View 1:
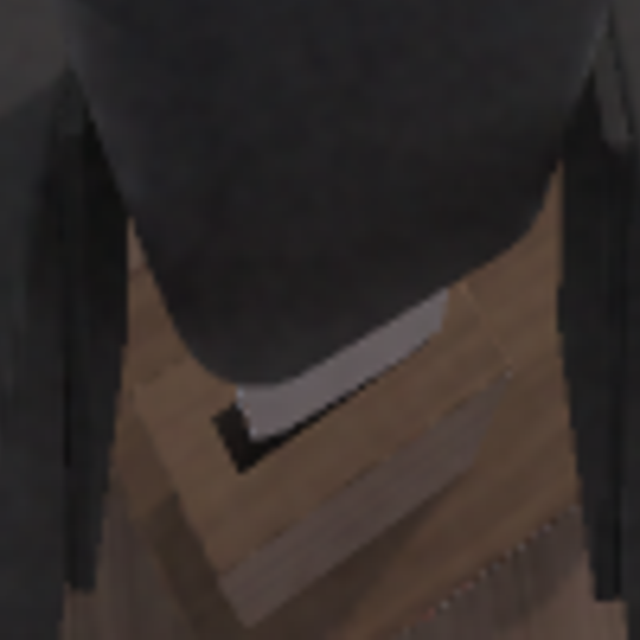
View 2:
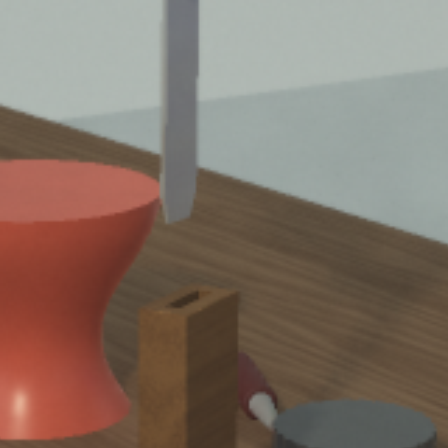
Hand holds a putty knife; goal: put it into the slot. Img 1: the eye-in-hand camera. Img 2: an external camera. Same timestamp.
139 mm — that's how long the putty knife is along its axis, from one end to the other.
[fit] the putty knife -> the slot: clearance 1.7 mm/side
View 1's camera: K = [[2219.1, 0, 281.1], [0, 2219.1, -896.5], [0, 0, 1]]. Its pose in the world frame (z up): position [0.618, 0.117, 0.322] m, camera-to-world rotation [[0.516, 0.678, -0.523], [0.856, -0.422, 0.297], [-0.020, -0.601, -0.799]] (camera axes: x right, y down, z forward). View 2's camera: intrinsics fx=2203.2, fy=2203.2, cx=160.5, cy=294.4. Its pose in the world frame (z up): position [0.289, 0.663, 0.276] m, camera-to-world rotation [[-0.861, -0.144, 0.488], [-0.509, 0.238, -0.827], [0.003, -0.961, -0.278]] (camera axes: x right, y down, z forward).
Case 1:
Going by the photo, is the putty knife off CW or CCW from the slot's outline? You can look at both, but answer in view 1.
It's off 4° CW.

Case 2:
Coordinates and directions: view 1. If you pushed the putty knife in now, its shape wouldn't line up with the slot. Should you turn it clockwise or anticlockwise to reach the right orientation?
Turn it anticlockwise.

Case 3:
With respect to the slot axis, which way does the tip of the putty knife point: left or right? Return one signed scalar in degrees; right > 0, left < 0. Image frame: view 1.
0

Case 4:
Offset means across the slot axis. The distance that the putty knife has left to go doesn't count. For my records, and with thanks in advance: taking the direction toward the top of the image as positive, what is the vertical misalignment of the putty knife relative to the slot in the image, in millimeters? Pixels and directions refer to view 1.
-3.4 mm

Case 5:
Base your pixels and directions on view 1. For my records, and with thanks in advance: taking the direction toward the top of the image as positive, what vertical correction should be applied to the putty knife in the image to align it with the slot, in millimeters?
+3.4 mm

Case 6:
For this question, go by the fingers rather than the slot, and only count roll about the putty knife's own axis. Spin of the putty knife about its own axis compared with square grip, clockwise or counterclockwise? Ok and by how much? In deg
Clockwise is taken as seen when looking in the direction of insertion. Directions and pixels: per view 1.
28° counterclockwise

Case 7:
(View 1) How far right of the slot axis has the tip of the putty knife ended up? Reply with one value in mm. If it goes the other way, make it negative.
1.9

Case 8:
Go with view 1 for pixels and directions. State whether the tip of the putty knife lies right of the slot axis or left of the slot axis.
Right

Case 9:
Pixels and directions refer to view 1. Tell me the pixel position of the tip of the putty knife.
(343,387)

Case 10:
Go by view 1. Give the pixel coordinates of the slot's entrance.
(320,380)

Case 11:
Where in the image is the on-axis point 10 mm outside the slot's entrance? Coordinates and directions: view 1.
(319,363)

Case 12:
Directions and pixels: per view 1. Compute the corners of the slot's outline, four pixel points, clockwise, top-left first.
(210,418), (397,289), (428,343), (239,476)

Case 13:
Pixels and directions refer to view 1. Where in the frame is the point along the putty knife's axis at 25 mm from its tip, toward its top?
(343,335)

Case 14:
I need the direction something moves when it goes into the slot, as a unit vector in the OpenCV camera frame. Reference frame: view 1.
[0.02, 0.60, 0.80]

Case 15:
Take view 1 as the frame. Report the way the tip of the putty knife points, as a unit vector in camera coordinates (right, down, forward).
[0.02, 0.61, 0.79]

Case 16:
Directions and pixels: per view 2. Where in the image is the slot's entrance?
(189,299)

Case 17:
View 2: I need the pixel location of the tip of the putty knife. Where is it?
(178,220)

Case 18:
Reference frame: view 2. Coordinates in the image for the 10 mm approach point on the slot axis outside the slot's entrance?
(189,265)

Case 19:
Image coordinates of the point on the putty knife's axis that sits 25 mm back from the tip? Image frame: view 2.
(179,135)

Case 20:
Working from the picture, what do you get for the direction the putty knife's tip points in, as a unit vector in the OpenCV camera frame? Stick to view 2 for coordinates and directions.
[-0.01, 0.96, 0.28]

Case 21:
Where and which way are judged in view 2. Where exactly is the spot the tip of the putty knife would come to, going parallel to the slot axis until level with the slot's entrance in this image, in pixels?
(177,297)

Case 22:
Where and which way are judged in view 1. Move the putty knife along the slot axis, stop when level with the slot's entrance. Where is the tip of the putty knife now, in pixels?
(342,424)
